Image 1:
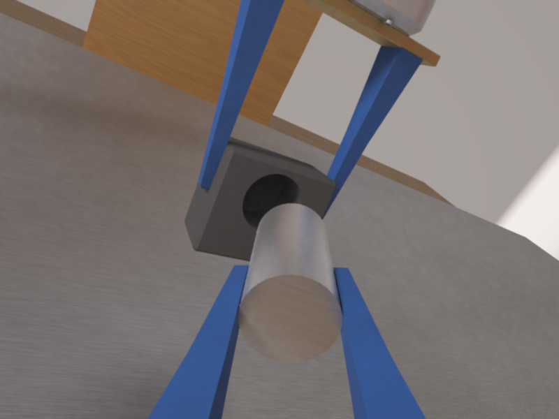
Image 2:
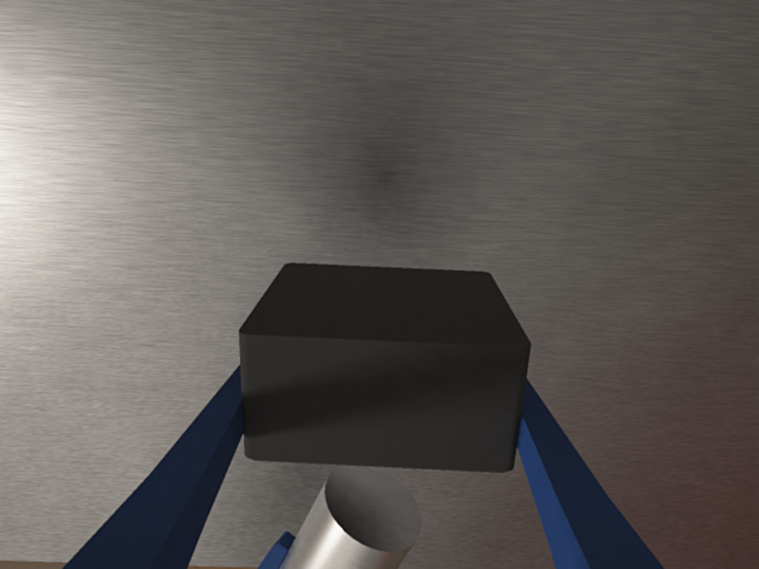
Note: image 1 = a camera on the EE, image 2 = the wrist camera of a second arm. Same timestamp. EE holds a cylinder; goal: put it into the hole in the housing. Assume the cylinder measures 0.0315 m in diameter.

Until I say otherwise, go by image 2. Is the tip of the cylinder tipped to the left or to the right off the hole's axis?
Right
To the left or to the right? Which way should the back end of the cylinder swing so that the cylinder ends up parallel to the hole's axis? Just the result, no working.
Right
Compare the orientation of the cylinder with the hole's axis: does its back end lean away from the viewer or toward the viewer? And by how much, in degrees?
Away, 5 deg
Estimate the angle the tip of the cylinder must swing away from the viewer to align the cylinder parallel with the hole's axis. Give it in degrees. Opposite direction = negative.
5
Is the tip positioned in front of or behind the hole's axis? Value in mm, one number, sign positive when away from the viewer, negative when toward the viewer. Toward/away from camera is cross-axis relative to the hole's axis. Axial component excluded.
3.8
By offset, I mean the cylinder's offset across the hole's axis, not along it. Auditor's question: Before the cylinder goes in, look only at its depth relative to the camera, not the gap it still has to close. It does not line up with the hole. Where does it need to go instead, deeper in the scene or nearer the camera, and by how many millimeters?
Nearer the camera, 3.8 mm
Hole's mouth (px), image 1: (272, 203)
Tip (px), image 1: (291, 236)
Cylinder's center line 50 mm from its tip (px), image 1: (290, 296)
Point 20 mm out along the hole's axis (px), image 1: (286, 219)
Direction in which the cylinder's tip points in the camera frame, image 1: [0.04, -0.34, 0.94]
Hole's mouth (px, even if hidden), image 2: (377, 422)
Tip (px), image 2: (374, 503)
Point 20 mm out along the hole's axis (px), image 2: (374, 483)
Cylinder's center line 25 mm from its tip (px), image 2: (342, 557)
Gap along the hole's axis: 30.2 mm
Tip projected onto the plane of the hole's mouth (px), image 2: (377, 415)
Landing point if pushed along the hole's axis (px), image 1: (270, 210)
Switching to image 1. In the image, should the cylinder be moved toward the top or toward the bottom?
Top
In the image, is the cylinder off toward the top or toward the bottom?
Bottom
